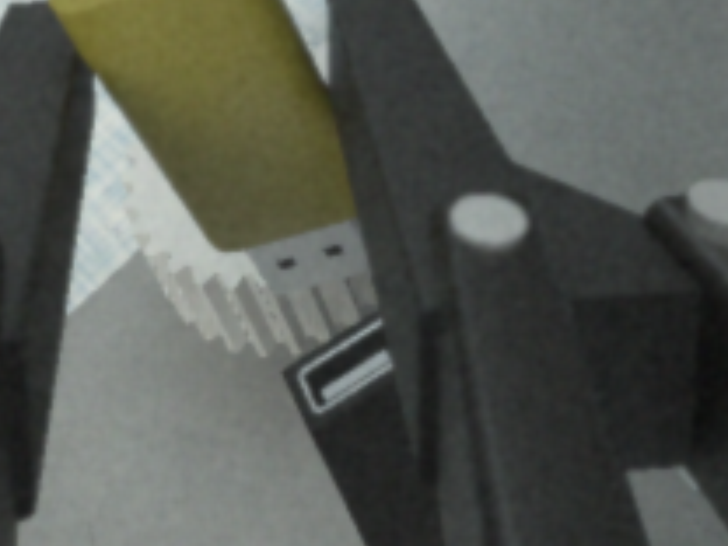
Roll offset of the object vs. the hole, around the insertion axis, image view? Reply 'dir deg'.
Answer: cw 20
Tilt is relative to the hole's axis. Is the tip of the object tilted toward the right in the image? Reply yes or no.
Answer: yes
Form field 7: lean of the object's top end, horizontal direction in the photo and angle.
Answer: Left, 5°
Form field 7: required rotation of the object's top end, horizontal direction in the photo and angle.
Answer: Right, 5°
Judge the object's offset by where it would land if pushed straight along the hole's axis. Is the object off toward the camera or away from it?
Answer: toward
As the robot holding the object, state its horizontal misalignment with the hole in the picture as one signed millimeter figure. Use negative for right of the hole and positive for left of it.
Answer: -1.6 mm
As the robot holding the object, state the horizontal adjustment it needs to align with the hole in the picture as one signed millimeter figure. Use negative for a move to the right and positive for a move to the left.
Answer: +1.6 mm
